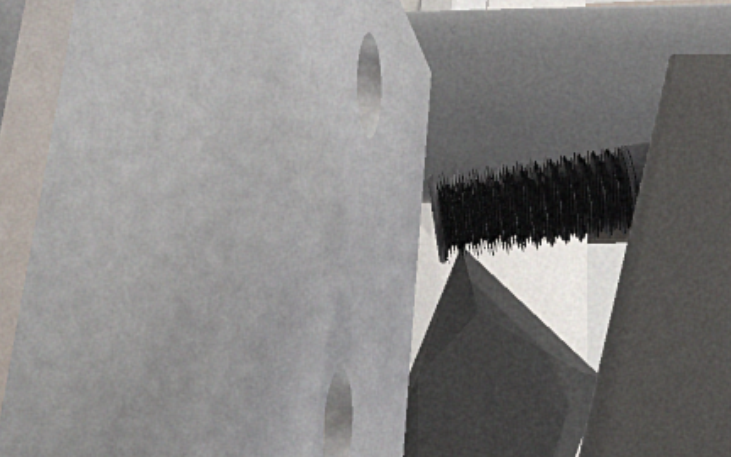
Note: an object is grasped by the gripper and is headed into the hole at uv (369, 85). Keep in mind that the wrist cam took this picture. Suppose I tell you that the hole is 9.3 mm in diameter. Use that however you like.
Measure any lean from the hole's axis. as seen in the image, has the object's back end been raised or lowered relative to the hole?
it's been raised.
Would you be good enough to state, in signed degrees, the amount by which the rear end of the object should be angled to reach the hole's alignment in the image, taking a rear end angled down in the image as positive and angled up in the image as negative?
+8.6°
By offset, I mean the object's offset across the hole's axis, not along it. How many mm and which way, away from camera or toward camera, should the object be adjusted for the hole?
4.7 mm away from the camera.
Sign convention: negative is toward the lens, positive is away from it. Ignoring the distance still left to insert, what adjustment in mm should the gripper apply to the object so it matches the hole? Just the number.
4.7
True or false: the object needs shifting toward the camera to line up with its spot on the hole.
False
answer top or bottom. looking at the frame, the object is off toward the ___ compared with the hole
bottom
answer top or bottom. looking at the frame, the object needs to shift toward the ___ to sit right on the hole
top
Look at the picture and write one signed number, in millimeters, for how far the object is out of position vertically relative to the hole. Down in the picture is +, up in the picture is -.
+11.7 mm
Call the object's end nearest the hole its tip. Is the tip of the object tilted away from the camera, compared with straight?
No
